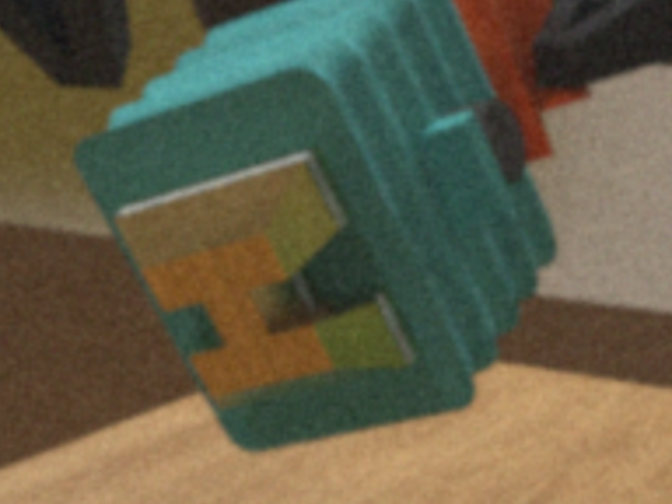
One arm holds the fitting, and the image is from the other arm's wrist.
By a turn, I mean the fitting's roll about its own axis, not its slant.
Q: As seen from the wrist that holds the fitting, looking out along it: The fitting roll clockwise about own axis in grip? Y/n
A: Yes

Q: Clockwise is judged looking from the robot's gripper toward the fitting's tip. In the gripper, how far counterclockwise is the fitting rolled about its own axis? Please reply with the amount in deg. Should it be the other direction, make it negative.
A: -19

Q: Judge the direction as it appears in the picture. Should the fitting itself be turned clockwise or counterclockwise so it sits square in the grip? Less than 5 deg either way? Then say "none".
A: Clockwise

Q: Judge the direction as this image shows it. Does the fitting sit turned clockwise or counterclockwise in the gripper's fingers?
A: Counterclockwise
